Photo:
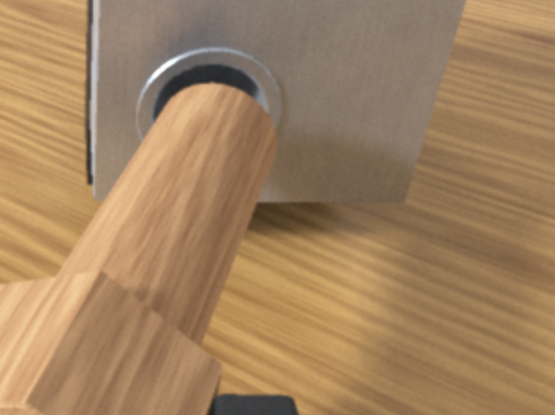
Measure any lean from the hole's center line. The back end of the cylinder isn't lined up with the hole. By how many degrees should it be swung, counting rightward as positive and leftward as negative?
+22.7°

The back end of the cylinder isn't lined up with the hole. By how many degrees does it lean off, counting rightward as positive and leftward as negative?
-22.7°

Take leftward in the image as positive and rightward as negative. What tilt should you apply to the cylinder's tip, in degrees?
22.7°

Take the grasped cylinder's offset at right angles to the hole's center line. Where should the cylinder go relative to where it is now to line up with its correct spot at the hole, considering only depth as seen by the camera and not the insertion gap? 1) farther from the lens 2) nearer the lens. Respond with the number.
1
